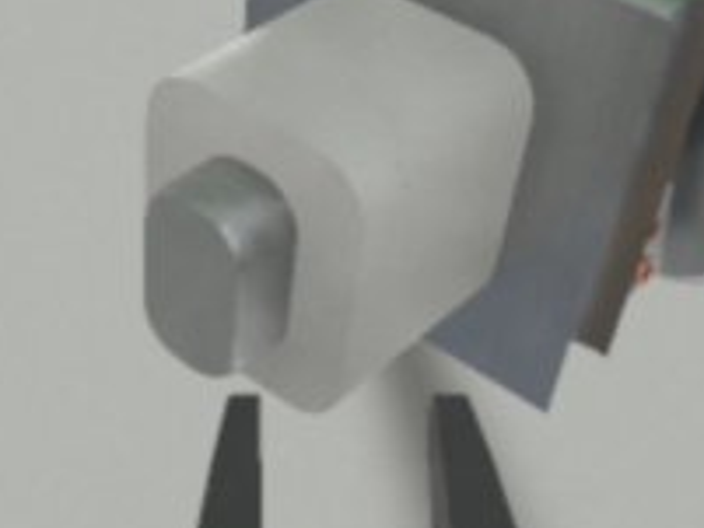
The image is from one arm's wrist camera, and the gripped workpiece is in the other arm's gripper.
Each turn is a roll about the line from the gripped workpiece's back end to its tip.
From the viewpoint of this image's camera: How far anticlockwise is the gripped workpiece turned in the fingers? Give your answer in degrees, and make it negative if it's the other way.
-9
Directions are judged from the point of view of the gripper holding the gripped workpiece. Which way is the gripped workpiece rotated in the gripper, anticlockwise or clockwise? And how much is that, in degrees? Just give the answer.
9° anticlockwise
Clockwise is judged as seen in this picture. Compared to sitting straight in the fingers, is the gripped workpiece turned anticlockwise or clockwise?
clockwise
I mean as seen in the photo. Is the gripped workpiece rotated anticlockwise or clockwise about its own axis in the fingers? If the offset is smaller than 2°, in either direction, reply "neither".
clockwise
